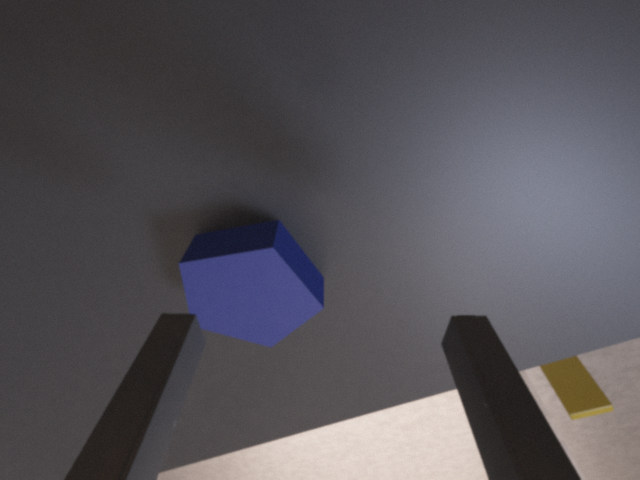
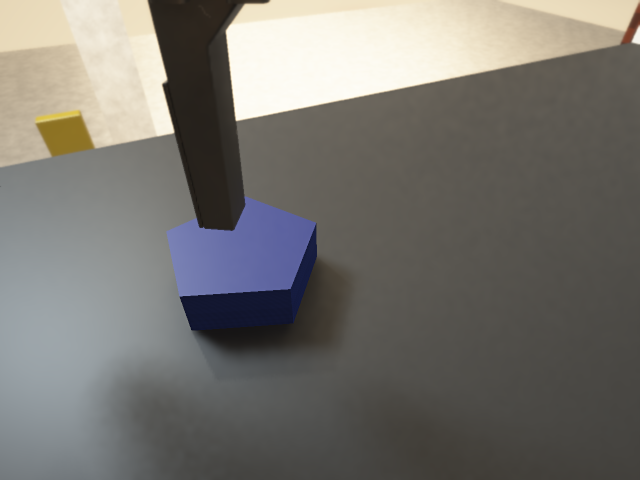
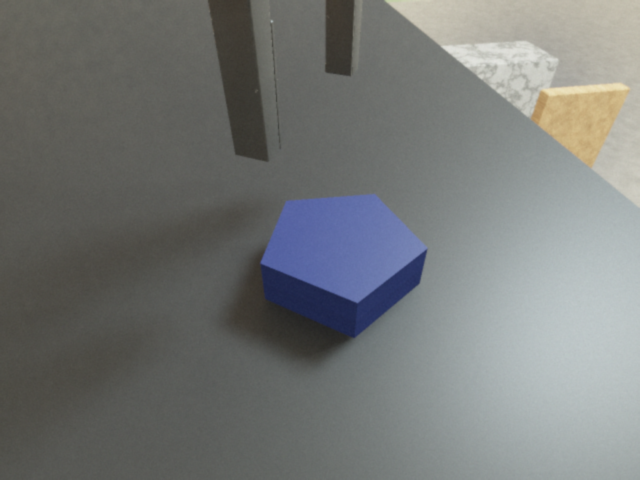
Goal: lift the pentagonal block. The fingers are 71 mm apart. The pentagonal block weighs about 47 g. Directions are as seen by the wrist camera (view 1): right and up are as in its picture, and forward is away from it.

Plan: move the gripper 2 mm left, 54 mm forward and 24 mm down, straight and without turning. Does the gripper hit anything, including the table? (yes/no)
no
